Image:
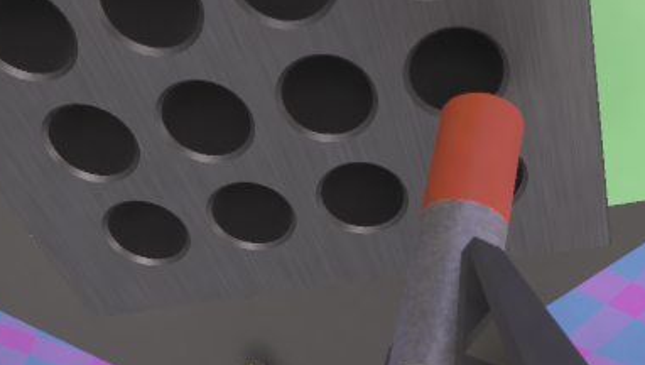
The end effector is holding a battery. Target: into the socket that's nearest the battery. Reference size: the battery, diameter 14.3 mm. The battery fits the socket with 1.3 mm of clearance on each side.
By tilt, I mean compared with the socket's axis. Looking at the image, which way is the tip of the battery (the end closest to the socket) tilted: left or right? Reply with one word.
right
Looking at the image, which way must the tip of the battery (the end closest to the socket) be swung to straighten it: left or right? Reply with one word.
left
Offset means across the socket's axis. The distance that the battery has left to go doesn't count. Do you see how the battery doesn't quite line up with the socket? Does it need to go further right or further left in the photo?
It needs to go further left.
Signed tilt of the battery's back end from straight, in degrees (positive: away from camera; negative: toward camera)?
+15.5°
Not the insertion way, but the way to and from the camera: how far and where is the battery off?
3.3 mm too far from the camera
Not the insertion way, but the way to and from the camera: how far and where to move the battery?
3.3 mm closer to the camera
